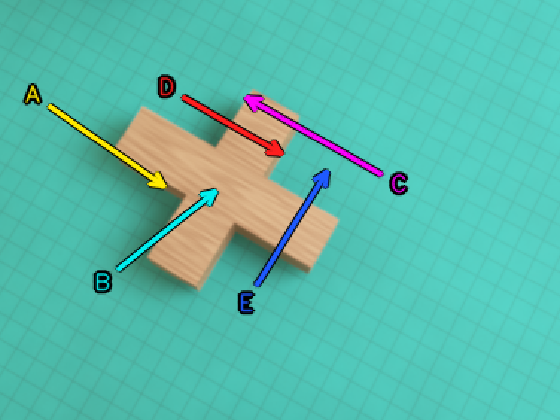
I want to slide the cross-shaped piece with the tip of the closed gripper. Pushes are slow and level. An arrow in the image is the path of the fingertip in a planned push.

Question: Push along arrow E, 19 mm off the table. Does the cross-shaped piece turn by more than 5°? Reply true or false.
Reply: true
